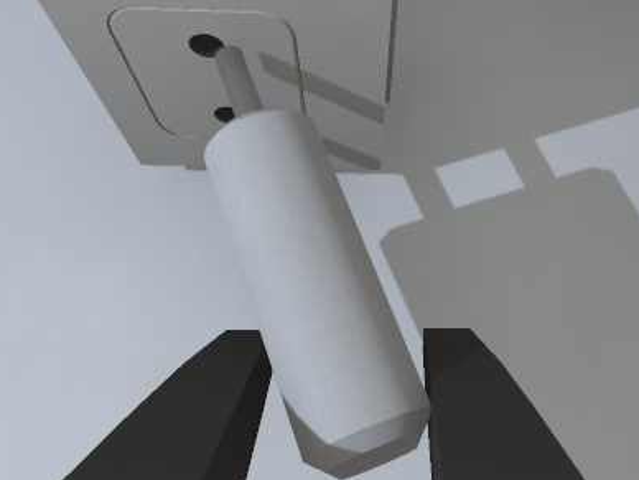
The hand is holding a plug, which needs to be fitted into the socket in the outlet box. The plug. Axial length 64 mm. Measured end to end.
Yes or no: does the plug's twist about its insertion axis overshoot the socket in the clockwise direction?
No
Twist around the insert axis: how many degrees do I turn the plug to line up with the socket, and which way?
3°, clockwise
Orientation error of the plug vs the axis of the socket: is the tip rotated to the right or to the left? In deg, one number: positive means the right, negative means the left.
-20
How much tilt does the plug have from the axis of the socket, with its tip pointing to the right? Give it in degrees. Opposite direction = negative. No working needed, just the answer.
-20
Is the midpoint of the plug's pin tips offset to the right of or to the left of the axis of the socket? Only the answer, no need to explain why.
right
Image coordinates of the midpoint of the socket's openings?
(219, 83)
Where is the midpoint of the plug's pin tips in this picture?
(241, 90)
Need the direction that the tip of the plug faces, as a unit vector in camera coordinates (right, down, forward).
[-0.37, -0.86, 0.35]
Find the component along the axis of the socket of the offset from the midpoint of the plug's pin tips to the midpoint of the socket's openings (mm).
1.7 mm
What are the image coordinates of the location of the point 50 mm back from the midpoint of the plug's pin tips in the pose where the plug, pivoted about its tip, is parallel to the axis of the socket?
(210, 386)
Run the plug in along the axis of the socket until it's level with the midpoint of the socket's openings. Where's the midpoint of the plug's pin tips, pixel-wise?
(242, 82)
